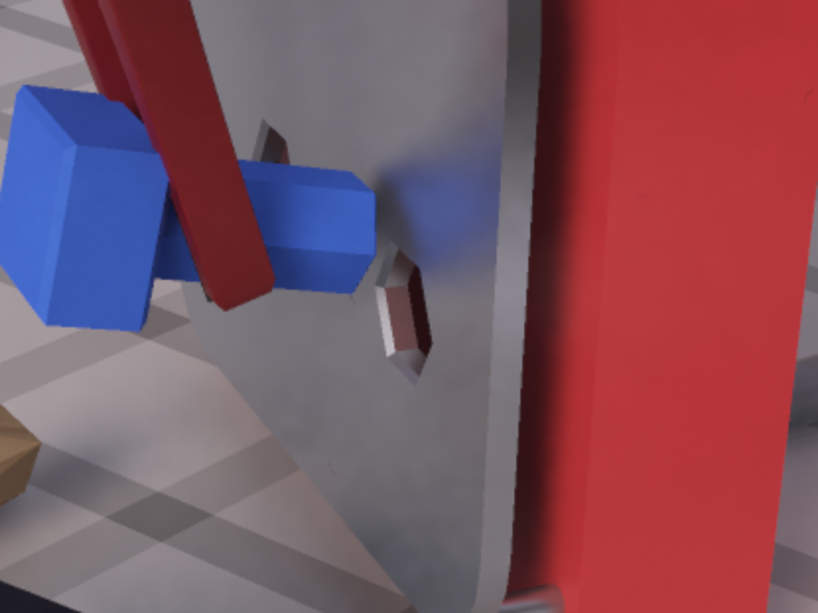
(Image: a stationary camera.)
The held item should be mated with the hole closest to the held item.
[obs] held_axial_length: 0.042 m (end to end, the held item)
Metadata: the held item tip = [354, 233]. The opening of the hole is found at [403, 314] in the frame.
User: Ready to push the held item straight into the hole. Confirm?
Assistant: No. Tilt the held item's rear end 10.7° toward the bottom of the picture and 4.8° to the far side, pivoting on its tip. Move the held item 11 mm toward the bottom of the picture and 6 mm to the near side. Then slide it straight in.
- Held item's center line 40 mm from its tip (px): [40, 203]
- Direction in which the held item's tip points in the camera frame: [0.84, 0.02, 0.54]
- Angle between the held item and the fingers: 60.7°
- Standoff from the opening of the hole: 3 mm
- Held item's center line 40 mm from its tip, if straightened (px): [36, 269]
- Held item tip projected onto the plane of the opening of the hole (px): [374, 230]
